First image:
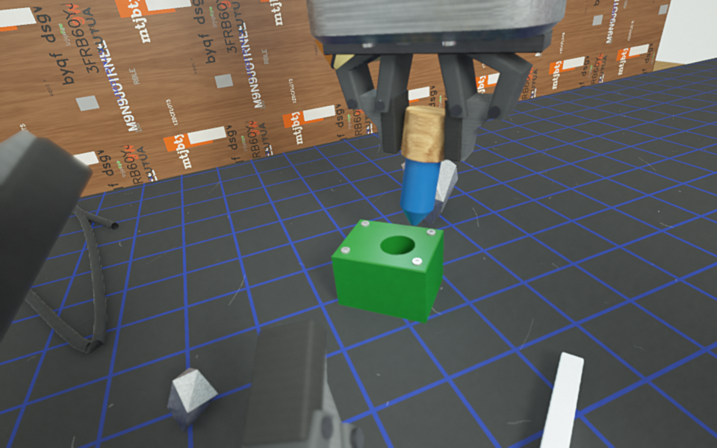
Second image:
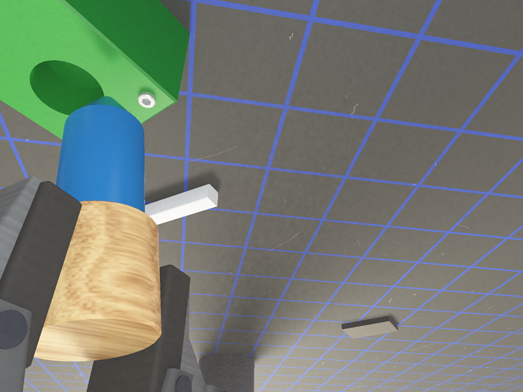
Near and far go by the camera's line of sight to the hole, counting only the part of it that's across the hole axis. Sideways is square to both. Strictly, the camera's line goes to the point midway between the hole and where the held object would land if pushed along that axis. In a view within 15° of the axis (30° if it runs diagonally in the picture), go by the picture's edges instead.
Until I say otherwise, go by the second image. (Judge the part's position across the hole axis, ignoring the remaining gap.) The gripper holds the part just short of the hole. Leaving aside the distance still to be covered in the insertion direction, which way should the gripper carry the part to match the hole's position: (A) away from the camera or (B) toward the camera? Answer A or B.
A
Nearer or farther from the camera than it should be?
nearer
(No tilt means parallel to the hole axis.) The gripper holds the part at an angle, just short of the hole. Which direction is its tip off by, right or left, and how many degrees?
Left, 9.2 degrees
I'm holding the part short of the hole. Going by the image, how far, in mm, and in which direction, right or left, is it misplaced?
9.3 mm, right
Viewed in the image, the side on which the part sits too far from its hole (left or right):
Right
